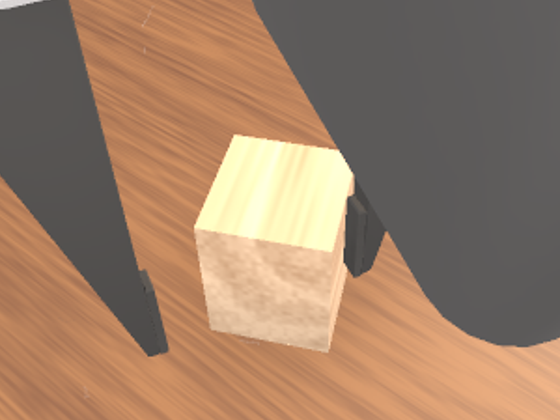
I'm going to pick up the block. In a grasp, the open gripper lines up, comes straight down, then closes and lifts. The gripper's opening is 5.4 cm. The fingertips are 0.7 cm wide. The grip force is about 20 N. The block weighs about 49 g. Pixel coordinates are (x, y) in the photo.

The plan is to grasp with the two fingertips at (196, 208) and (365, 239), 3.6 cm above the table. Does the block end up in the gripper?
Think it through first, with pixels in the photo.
Way in: clear.
The fingers overlap it by 1.6 cm from their tips.
Width at the pads: 3.9 cm
Once gripped, the pads press on it head-on.
Weight: about 49 g
Center of mass: (281, 244), 0.1 cm horizontally from the middle of where it's gripped
The pads can hold that.
Answer: Yes
